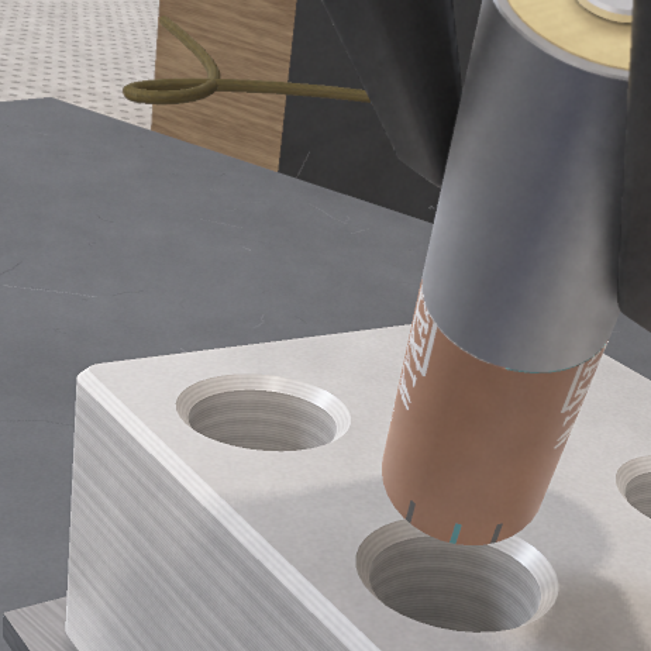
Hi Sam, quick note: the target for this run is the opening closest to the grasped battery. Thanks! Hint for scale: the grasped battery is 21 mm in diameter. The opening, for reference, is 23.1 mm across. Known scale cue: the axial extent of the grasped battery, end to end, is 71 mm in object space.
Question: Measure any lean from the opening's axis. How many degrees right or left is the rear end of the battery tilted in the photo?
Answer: 4° right.
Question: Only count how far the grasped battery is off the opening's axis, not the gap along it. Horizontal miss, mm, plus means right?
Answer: -1.6 mm
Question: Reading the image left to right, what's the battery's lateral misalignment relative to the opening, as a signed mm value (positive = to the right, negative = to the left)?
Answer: -1.6 mm
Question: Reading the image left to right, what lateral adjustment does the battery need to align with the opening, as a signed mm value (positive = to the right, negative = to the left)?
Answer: +1.6 mm
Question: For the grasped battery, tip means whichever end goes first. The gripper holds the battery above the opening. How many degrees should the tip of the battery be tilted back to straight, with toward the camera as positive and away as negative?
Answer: +26°
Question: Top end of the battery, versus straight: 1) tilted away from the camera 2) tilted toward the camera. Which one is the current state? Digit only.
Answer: 2
